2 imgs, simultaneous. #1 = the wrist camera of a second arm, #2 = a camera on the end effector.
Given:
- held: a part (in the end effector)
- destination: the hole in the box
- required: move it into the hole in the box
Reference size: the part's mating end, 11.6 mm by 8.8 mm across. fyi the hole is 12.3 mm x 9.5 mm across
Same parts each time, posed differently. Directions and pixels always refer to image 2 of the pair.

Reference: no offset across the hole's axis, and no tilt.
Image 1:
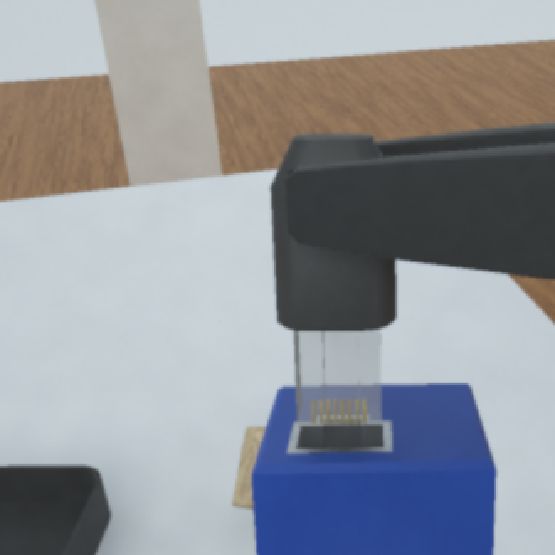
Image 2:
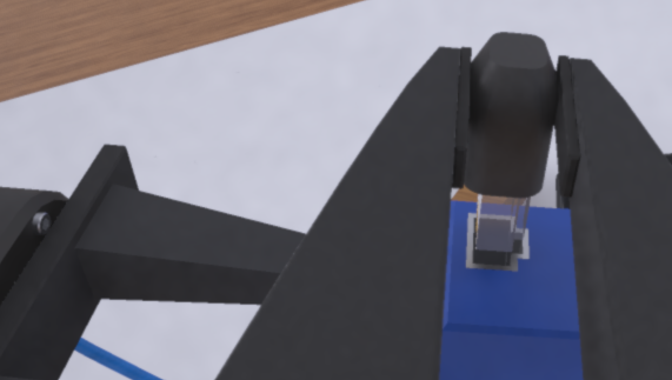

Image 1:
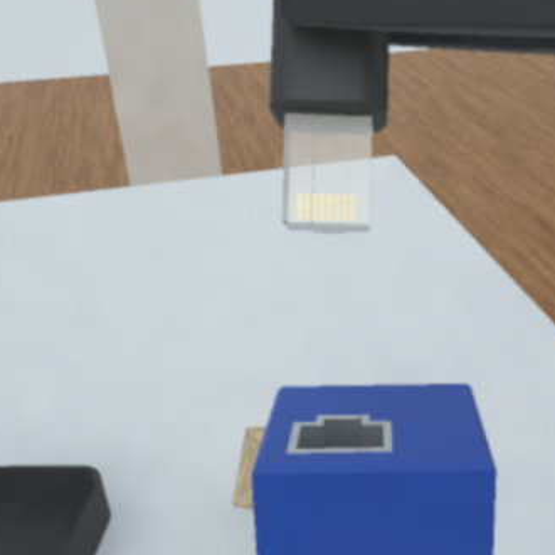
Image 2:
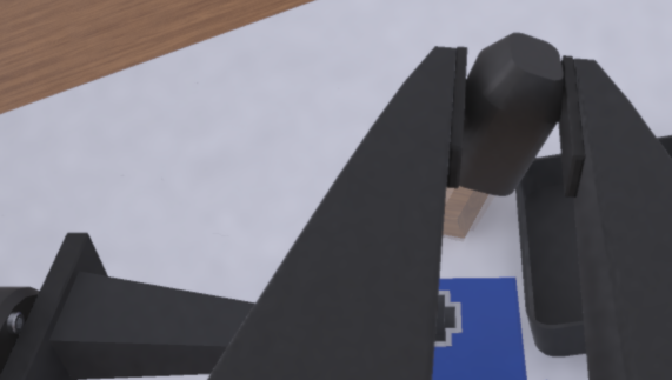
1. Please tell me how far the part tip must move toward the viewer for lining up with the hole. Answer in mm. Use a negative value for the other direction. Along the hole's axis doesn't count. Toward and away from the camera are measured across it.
1.4
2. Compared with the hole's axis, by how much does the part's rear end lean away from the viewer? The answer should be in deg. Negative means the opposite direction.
-1
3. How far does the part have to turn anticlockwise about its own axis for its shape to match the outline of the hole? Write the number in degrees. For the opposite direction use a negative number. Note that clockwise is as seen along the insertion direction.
0
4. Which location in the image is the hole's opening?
(428, 317)
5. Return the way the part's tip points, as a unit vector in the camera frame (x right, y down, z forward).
[-0.40, 0.65, 0.65]

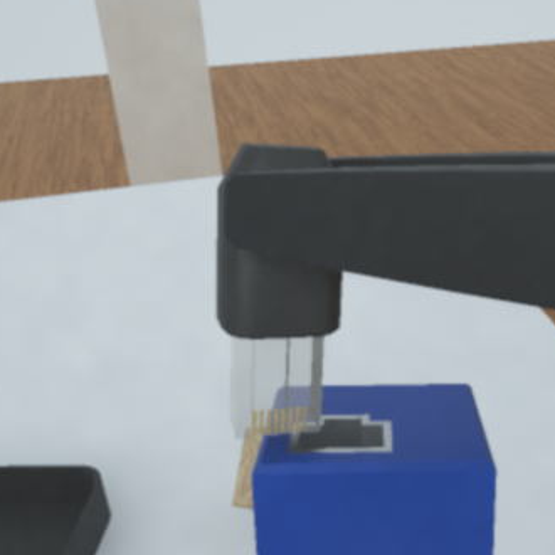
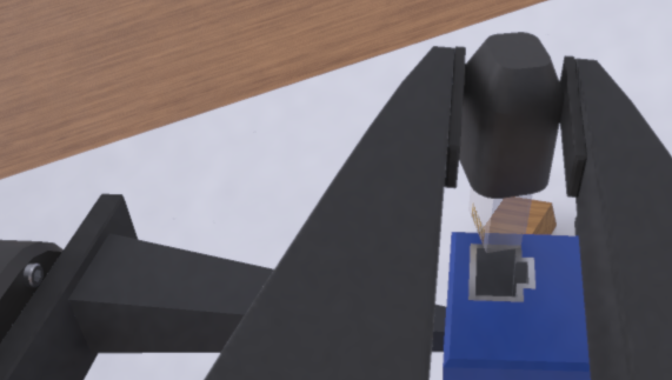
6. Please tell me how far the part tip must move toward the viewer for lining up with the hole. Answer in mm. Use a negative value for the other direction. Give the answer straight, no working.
9.3
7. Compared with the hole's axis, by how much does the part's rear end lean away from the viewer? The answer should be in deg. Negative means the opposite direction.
-4
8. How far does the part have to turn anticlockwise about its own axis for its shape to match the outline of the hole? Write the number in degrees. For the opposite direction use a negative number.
-18
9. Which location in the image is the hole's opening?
(496, 271)
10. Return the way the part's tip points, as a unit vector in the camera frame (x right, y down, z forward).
[-0.10, 0.74, 0.67]

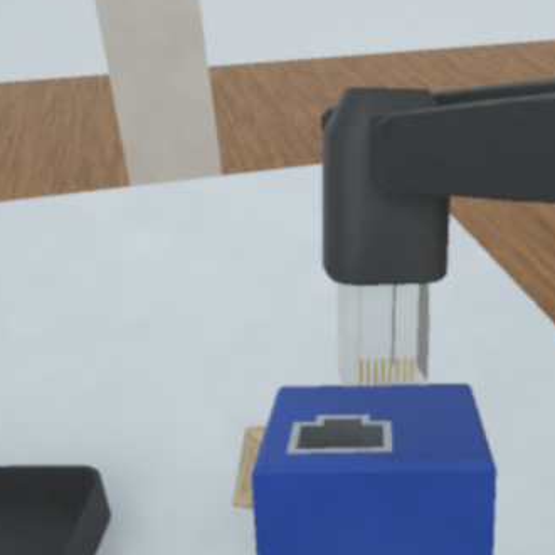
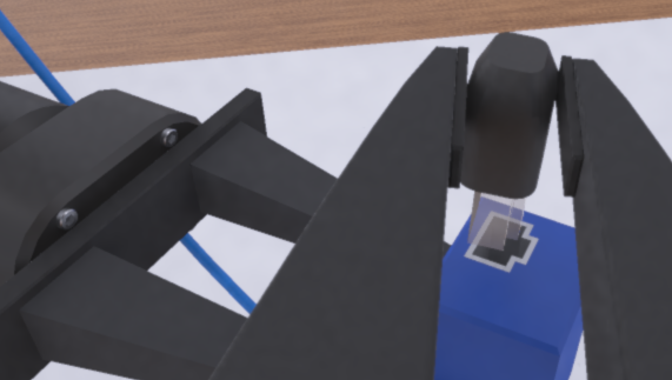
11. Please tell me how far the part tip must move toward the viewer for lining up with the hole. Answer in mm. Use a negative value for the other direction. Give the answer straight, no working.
-5.5
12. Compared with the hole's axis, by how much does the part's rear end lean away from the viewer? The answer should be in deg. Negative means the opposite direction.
-2
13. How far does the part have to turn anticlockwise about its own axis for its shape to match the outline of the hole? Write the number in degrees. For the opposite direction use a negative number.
-11
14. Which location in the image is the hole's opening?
(499, 240)
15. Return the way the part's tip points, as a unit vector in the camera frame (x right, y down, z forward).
[-0.11, 0.72, 0.69]

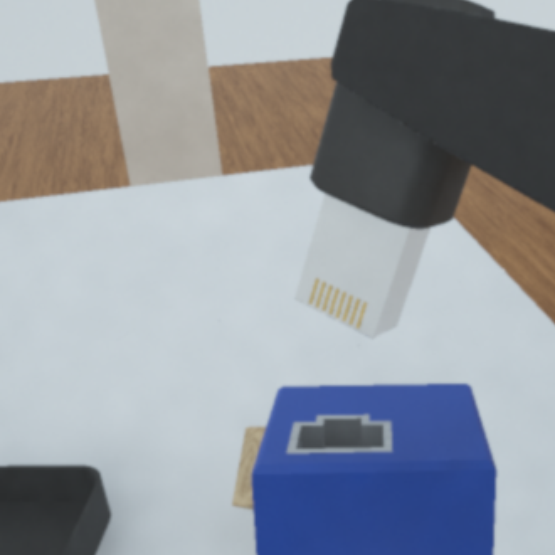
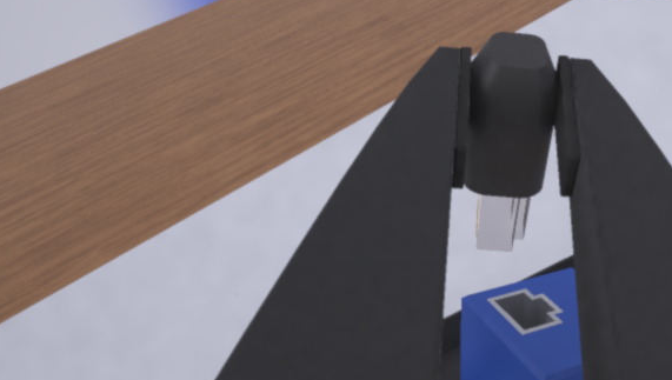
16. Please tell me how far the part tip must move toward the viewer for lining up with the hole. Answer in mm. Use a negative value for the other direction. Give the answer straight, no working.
-5.6
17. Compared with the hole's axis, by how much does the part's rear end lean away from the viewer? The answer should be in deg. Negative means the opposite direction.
-18
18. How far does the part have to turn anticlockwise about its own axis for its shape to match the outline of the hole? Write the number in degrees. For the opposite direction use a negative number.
28
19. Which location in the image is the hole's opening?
(524, 310)
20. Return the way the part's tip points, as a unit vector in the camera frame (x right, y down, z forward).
[-0.10, 0.74, 0.67]

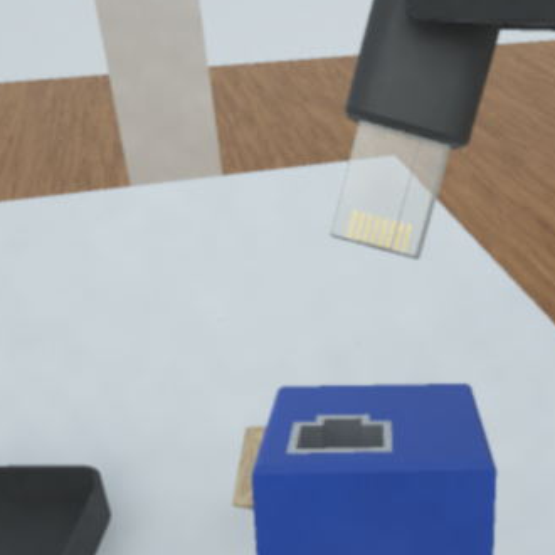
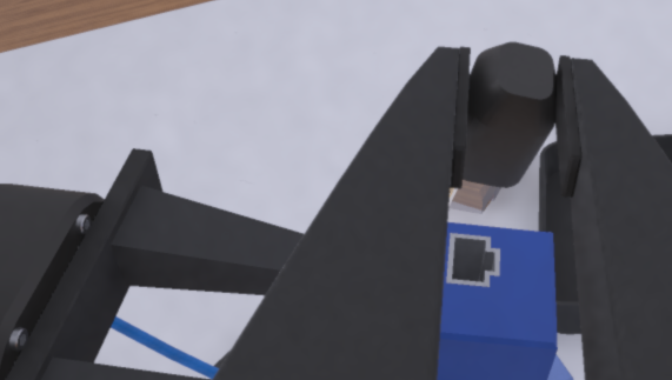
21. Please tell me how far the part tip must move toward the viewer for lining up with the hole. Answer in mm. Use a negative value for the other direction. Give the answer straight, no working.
-5.3
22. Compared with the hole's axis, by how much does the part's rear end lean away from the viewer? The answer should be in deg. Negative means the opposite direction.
-15
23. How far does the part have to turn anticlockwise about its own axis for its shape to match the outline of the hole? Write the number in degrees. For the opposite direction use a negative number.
-1
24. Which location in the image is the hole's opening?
(469, 259)
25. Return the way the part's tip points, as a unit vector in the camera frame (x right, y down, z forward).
[-0.26, 0.45, 0.85]
